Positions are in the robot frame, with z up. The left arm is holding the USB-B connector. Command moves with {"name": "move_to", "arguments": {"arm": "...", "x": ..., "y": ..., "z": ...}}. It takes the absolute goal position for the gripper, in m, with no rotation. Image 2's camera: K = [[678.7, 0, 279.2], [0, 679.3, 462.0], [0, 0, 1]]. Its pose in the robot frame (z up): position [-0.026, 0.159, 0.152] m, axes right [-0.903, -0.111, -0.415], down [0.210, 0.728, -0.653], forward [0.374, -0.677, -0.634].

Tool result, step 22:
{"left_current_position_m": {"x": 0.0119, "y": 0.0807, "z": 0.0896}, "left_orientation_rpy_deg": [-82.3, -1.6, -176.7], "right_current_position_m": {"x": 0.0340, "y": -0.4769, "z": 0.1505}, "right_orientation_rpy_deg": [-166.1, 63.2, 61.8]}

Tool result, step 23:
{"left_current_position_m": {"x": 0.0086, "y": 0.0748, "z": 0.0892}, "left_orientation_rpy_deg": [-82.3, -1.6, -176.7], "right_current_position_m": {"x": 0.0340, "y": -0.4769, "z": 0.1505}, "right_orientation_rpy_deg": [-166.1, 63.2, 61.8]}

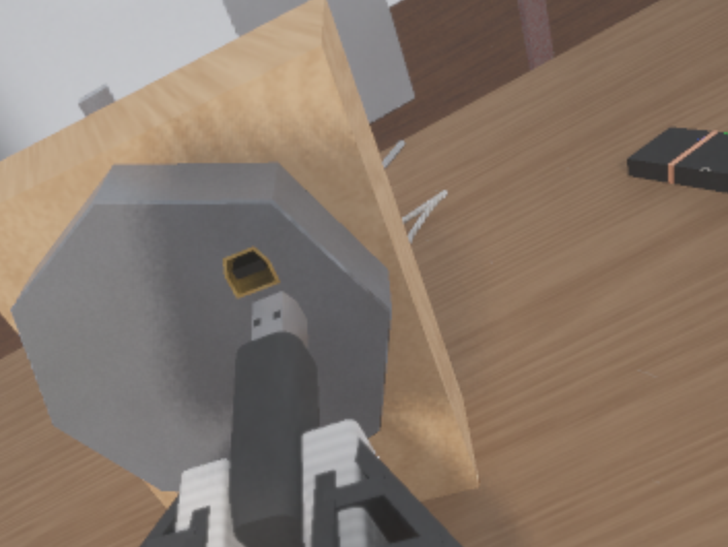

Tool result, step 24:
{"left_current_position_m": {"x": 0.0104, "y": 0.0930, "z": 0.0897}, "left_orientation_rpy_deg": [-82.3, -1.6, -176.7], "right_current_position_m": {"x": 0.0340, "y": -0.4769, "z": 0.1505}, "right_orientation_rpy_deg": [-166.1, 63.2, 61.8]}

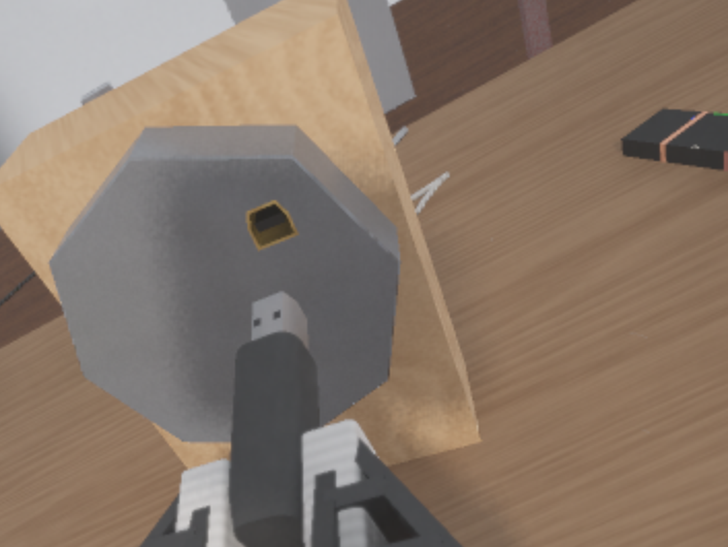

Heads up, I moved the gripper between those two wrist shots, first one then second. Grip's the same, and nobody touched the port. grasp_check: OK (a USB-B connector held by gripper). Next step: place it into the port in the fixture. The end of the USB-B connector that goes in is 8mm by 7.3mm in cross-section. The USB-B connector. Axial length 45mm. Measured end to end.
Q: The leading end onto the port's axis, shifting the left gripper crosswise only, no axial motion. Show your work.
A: Now at {"x": 0.0104, "y": 0.0930, "z": 0.0897}
Move by {"x": 0.0043, "y": 0.0002, "z": -0.0002}
x: 0.0104 + 0.0043 = 0.0147
y: 0.0930 + 0.0002 = 0.0932
z: 0.0897 - 0.0002 = 0.0895
Answer: {"name": "move_to", "arguments": {"arm": "left", "x": 0.0147, "y": 0.0932, "z": 0.0895}}

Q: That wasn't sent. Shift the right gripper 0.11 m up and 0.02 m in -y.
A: {"name": "move_to", "arguments": {"arm": "right", "x": 0.0340, "y": -0.4969, "z": 0.2605}}
